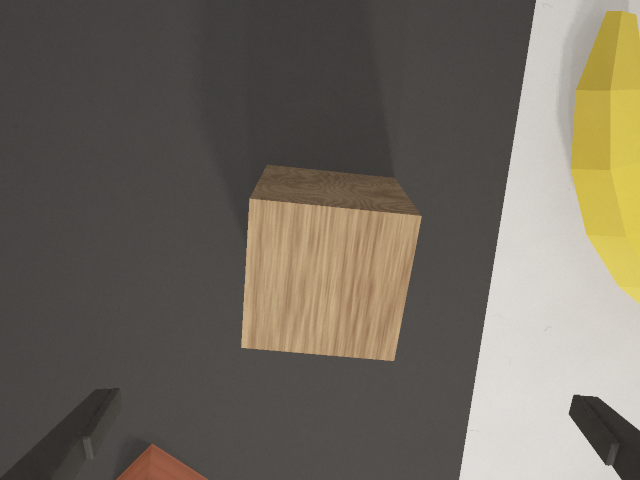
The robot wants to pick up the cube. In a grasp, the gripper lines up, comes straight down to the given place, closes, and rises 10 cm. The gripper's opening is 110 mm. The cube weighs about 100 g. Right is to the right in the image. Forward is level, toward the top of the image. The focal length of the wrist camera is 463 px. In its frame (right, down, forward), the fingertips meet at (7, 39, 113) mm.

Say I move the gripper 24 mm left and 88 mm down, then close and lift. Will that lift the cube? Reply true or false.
true
